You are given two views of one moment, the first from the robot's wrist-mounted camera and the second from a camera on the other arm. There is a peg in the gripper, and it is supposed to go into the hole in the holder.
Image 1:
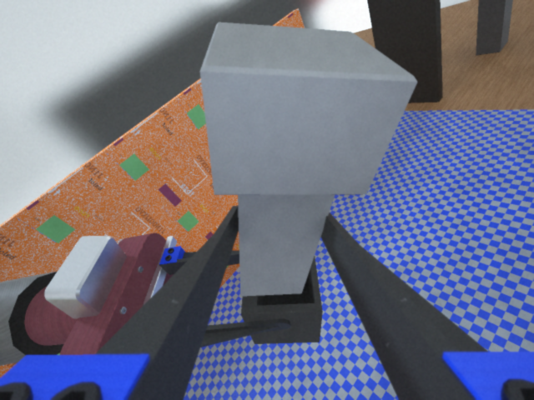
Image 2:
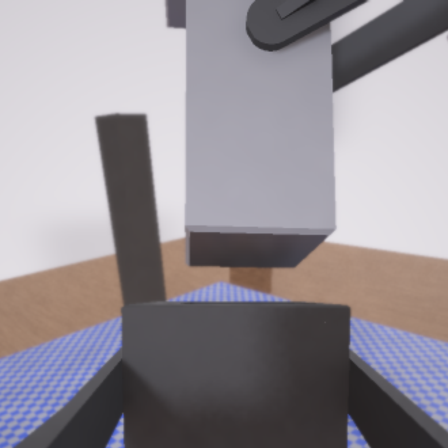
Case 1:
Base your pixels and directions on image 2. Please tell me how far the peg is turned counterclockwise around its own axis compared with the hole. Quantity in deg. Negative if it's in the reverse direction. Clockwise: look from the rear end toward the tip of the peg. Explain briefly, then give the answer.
Across its tip, its midline runs from [189, 251] to [309, 254]
Matched to the hole, that would run from [189, 253] to [310, 252]
So it's rolled about 5° counterclockwise
Answer: +5

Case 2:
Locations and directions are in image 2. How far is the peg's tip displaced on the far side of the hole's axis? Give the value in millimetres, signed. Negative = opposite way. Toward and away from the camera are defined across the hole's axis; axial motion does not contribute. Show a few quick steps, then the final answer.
Image 2: tip at [250, 253], hole at [245, 302]
Image 1: tip at [268, 268], hole at [284, 277]
Let g be the gap along the axis, d the offset away from image 2's camera, and s the offset to the right in image 2
s ≈ 1.4 mm
In image 2 it looks 14.3 mm out along the axis: 1.0 g + 0.02 d = 14.3
In image 1 it looks -9.6 mm across the axis (right is positive): 0.99 d - 0.14 s = -9.6
Solving: g = 14.5 mm, d = -9.5 mm
Answer: -9.5

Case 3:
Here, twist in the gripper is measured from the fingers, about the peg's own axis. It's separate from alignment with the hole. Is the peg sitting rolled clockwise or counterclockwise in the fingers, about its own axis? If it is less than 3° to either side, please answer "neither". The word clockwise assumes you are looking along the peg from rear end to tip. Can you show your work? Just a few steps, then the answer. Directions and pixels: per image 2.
Across its tip, its midline runs from [189, 251] to [309, 254]
Square in the fingers, that would run from [189, 253] to [310, 253]
So it's rolled about 4° counterclockwise
Answer: Counterclockwise

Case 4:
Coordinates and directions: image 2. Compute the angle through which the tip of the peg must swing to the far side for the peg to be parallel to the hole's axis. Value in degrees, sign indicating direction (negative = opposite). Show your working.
Tip at [250, 253]
50 mm back along its center line: [248, 89]
If it were straight, that would be at [251, 71]
The difference has a component of 15.4 px to the far side
At about 1.8 px/mm, that's 15.4 / 1.8 = 8.6 mm
Its rear end leans asin(8.6 / 50) = 10° that way, so its tip points to the near side
Answer: +10

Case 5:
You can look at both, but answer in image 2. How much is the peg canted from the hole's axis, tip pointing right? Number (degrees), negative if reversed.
+1

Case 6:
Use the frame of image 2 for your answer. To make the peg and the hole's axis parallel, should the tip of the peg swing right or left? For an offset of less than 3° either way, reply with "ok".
ok
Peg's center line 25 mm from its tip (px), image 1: [271, 246]
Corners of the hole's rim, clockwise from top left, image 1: [259, 256], [308, 253], [315, 303], [256, 305]
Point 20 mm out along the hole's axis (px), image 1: [282, 262]
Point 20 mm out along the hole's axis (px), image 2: [245, 238]
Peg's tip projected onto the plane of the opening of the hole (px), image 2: [249, 303]
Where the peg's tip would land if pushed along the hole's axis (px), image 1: [271, 279]

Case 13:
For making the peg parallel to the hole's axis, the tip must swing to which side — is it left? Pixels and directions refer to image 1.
No

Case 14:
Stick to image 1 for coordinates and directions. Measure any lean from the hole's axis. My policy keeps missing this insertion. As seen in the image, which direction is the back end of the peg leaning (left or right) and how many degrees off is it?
Right, 10 degrees
